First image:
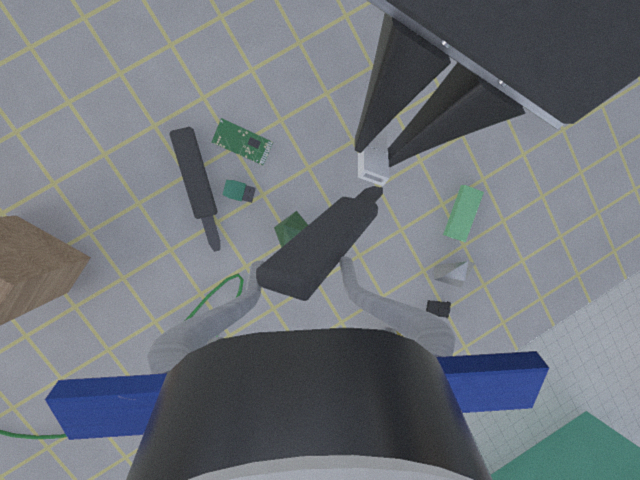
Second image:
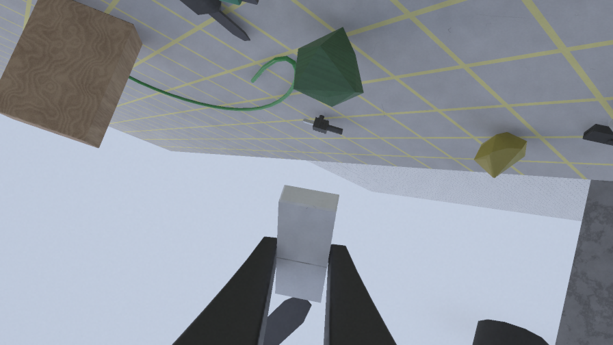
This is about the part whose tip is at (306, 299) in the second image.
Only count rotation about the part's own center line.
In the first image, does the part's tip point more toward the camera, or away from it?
away
